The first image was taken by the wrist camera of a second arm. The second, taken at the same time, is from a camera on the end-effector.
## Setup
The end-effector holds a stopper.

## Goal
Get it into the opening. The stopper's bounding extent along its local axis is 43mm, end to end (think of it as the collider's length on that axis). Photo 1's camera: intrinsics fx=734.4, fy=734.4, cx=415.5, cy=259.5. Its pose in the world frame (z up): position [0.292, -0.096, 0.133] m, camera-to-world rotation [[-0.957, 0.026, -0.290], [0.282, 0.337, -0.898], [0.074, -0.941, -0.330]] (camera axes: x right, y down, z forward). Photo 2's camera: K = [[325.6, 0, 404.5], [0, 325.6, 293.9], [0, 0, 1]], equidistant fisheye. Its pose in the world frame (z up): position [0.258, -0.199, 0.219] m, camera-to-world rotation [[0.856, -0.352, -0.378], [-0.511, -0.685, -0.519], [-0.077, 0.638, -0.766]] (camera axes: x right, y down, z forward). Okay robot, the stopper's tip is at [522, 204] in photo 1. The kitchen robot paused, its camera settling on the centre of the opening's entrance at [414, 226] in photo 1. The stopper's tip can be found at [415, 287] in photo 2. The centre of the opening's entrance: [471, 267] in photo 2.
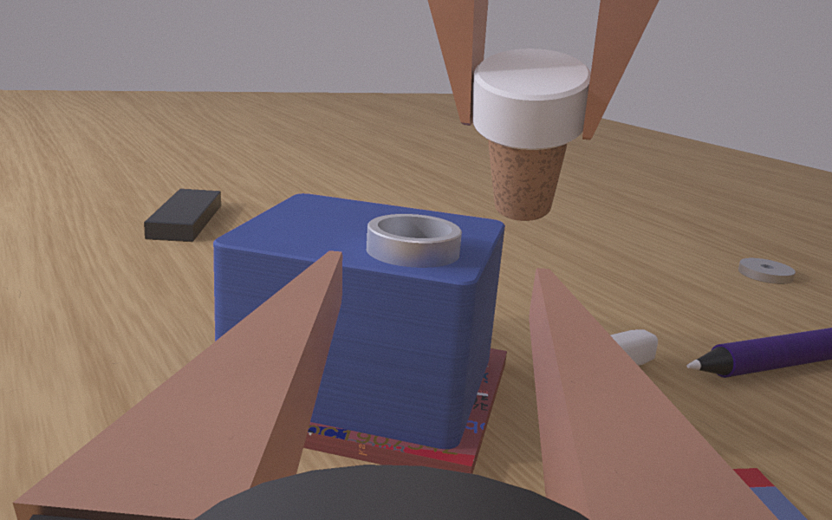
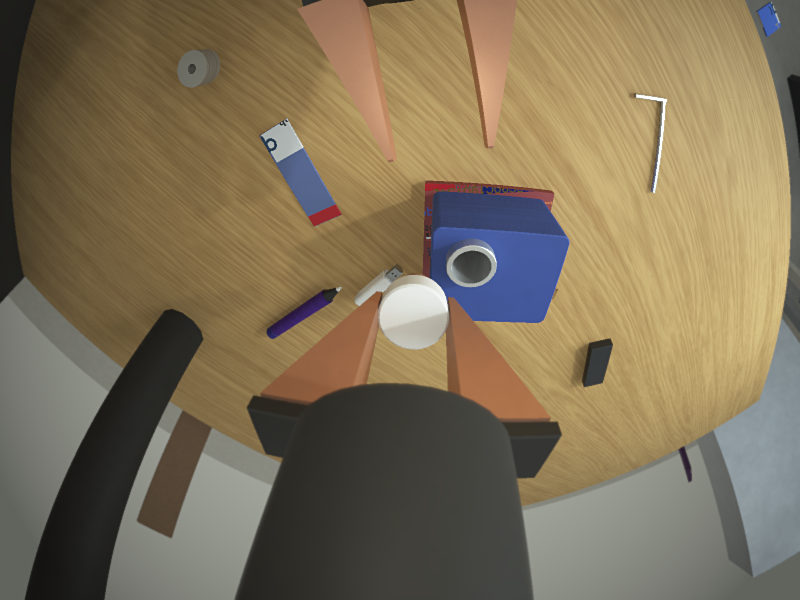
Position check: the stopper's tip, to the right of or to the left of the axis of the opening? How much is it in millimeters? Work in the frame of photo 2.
Left, 32 mm

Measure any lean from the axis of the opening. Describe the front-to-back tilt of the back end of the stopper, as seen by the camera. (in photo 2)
Leaning toward the camera

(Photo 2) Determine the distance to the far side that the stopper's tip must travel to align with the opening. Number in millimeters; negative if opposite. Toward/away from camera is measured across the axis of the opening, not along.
-6

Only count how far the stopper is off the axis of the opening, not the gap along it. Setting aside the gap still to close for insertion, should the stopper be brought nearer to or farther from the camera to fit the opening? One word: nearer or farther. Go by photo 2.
nearer

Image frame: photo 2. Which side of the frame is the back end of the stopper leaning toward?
Right

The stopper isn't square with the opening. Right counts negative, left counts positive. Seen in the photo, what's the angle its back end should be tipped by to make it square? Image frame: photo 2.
3°
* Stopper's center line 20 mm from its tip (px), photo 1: [527, 146]
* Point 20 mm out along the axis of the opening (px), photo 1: [419, 162]
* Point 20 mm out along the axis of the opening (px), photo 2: [474, 290]
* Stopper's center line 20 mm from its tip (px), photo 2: [414, 300]
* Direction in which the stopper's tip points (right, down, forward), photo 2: [0.06, -0.33, 0.94]
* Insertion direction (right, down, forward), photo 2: [0.08, -0.64, 0.77]
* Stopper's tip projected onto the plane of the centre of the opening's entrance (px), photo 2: [416, 277]
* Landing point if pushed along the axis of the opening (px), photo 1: [519, 233]

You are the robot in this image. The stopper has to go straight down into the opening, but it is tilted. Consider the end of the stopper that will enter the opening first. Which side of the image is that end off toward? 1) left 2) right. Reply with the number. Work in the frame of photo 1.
2

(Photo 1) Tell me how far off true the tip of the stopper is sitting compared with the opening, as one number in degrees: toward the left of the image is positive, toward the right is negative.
-4°

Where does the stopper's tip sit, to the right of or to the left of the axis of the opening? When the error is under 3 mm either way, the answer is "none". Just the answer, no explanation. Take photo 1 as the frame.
Right

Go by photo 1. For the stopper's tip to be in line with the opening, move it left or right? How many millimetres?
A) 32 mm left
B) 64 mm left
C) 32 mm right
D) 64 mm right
A
